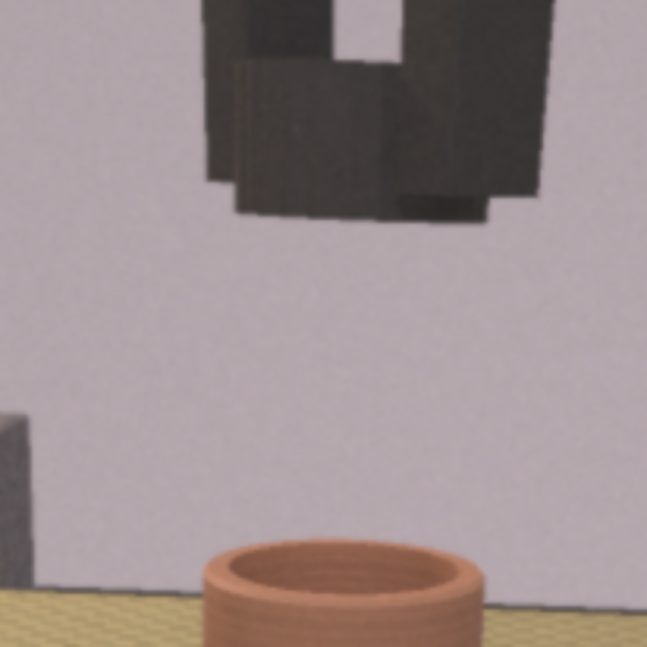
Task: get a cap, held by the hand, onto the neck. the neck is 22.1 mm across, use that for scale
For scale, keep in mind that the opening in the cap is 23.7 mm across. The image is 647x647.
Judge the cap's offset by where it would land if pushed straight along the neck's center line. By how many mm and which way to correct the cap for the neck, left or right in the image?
0.9 mm left

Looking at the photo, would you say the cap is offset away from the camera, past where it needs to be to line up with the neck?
Yes
